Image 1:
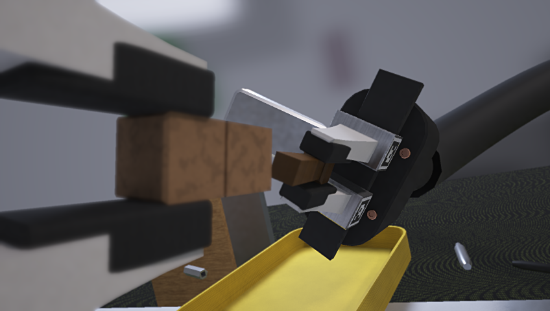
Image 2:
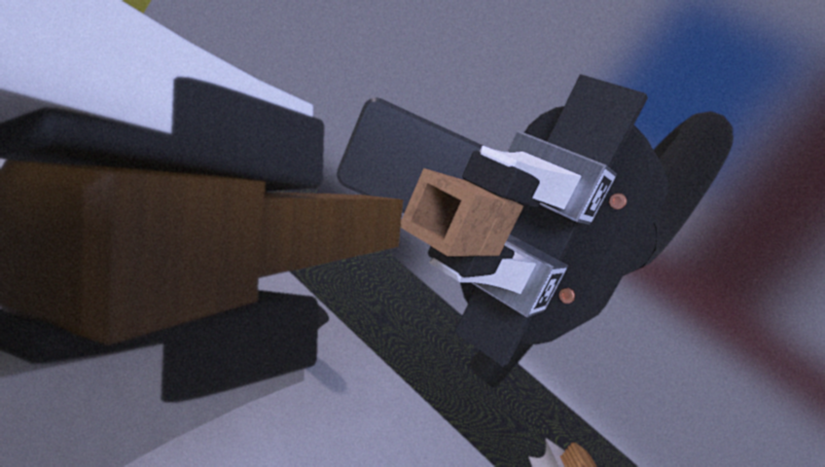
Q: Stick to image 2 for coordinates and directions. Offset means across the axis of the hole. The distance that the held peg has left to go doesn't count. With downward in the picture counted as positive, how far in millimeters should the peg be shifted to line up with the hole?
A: -2.8 mm
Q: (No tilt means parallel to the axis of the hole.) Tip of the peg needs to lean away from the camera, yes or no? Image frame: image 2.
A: No
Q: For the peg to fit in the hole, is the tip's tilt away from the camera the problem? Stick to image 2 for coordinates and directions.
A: Yes
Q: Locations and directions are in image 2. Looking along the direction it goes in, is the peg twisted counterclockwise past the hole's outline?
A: Yes.
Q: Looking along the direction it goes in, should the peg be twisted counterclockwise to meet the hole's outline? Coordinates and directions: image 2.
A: No.
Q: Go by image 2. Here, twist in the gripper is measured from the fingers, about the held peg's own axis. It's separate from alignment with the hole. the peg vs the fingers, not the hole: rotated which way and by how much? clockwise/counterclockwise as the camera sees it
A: clockwise, 7°
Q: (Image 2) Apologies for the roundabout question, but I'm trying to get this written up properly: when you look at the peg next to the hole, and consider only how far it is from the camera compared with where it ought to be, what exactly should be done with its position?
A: Move it farther from the camera
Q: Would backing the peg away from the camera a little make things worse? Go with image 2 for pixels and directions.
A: No
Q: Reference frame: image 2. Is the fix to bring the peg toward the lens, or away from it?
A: Away from the lens, 0.8 mm.
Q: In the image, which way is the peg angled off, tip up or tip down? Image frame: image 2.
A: Tip up
